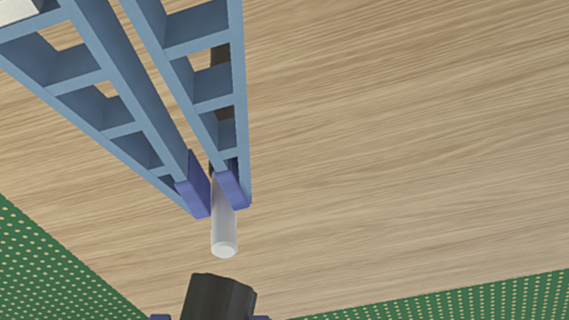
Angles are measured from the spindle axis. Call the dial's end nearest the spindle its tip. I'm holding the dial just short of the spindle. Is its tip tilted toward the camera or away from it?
Toward the camera.

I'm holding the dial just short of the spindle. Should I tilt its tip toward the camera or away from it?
Away from the camera.

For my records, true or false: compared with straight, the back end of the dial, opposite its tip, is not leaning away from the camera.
False

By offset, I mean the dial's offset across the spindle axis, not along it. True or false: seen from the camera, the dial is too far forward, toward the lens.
True

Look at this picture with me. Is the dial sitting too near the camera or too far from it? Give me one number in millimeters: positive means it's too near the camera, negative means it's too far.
+4 mm

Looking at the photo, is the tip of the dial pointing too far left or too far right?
It's pointing too far right.

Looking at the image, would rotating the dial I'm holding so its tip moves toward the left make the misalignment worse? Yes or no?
No
